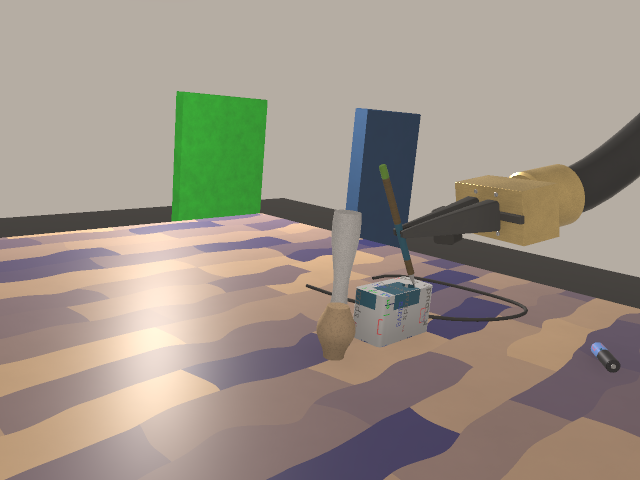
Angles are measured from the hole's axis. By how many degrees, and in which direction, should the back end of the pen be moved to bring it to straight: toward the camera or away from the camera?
17.9°, away from the camera
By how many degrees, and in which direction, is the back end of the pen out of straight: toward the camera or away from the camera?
17.9°, toward the camera
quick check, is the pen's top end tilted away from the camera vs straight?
no
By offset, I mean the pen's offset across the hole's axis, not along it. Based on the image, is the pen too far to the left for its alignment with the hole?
No
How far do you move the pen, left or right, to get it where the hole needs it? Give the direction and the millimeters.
6 mm left
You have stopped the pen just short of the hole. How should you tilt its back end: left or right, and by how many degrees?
Right, 18.6°
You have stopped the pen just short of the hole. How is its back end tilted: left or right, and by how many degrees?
Left, 18.6°
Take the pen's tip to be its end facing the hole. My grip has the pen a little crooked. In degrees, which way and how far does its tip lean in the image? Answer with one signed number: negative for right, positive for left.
-18.6°
